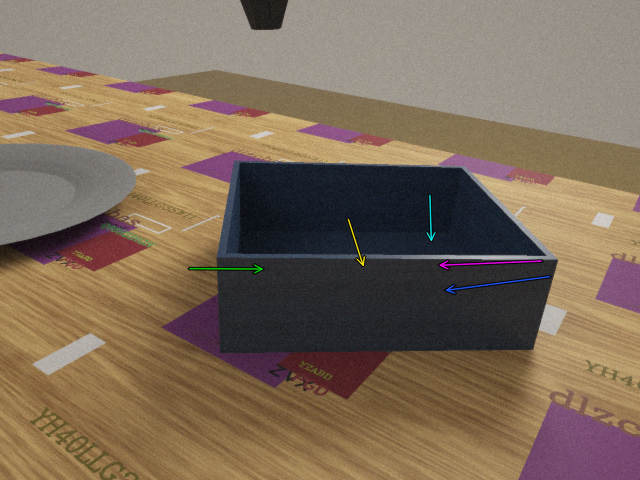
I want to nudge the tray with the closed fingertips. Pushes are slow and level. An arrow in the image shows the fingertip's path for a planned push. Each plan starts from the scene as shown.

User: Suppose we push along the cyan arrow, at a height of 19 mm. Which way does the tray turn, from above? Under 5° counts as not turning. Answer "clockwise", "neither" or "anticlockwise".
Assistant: clockwise

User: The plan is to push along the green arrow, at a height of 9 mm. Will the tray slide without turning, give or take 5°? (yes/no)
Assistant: yes

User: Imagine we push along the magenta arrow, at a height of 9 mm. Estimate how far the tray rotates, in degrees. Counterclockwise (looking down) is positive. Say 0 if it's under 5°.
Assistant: 0
